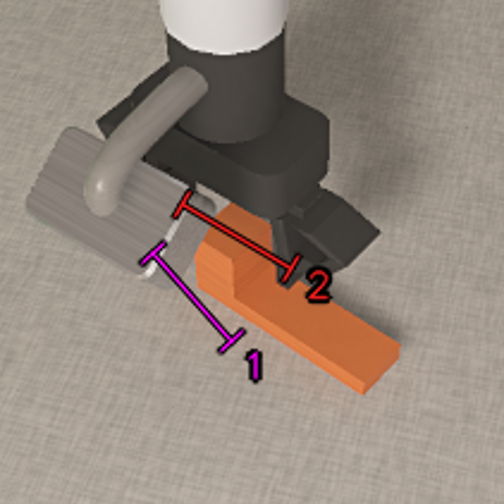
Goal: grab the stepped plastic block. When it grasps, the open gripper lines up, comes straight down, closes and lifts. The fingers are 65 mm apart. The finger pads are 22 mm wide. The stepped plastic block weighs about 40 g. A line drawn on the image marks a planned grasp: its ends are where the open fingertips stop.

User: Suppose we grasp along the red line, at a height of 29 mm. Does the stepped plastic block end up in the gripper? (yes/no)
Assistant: yes
